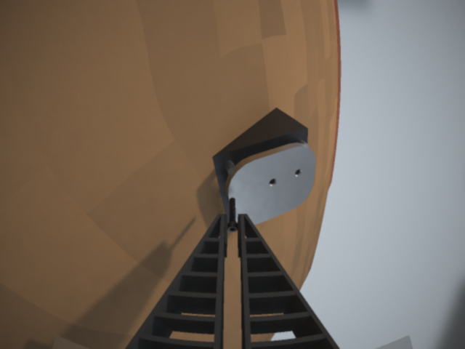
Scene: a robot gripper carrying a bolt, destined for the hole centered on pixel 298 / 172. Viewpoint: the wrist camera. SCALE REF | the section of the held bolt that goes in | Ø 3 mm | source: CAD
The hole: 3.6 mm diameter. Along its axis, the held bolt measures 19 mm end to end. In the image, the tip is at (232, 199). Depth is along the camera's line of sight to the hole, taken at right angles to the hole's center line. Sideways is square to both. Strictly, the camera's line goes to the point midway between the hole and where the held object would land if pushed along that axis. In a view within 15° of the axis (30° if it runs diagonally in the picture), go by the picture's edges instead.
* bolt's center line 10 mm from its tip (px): (232, 214)
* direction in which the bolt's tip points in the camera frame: [0.00, -0.61, 0.79]
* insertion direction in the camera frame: [-0.34, -0.52, 0.78]
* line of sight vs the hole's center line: 50°
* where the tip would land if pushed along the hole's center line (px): (230, 195)
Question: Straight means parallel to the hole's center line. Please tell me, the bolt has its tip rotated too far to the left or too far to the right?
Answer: Too far to the right.
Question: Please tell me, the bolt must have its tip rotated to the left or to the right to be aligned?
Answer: To the left.
